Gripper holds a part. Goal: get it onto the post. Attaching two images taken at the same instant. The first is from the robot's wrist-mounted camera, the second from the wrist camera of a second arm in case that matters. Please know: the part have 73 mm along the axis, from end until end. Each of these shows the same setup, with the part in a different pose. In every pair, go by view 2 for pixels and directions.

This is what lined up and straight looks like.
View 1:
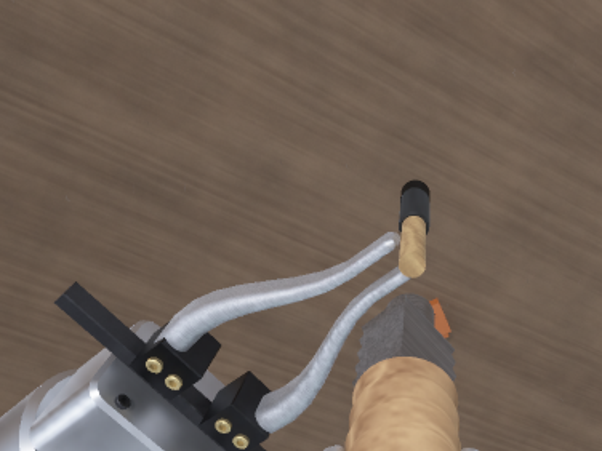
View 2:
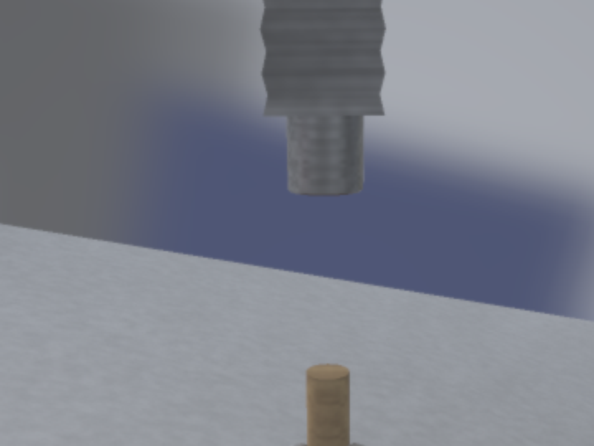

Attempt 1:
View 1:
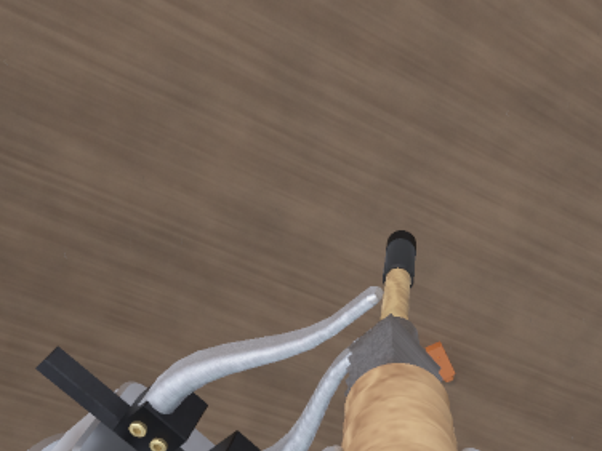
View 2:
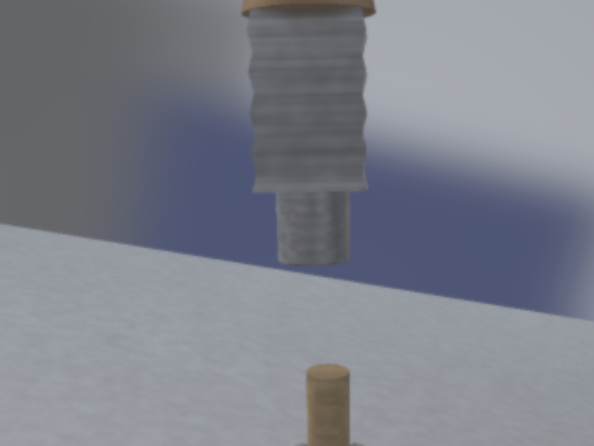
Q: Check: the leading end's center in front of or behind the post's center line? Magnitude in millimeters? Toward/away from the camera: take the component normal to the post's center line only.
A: Behind, 3.0 mm
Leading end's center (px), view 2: (314, 261)
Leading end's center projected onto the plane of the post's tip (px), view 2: (315, 365)

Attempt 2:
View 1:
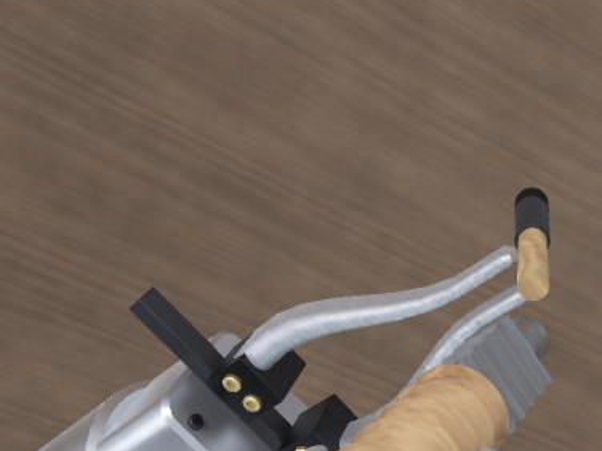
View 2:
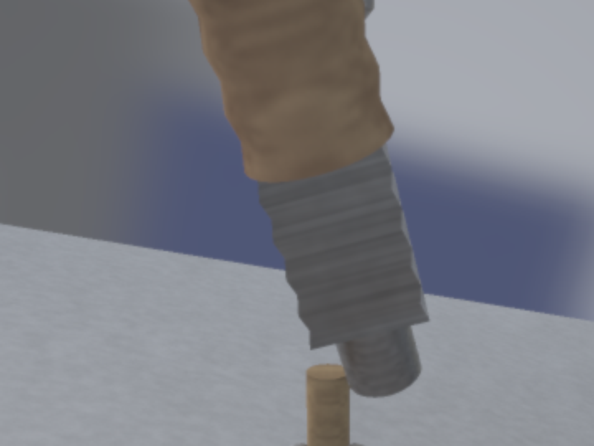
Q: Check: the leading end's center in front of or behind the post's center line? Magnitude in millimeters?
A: In front, 8.5 mm
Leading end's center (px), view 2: (385, 375)
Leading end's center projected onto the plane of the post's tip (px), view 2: (384, 391)
